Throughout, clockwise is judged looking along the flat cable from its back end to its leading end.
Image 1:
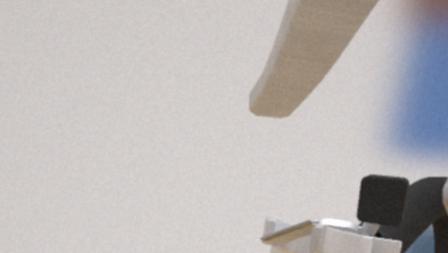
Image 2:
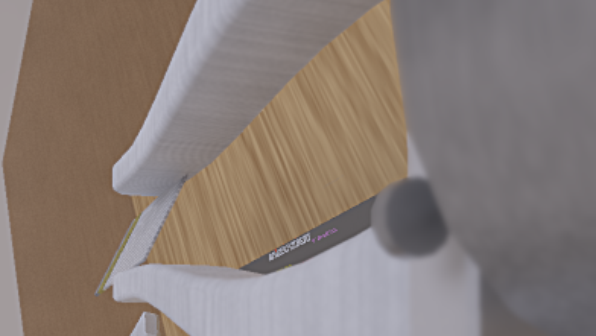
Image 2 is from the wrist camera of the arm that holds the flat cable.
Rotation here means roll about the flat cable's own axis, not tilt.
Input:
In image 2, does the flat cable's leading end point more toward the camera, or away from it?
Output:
Away
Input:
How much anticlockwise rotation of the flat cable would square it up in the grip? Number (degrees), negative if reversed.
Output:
29
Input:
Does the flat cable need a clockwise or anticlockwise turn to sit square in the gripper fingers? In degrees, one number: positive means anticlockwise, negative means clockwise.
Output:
29
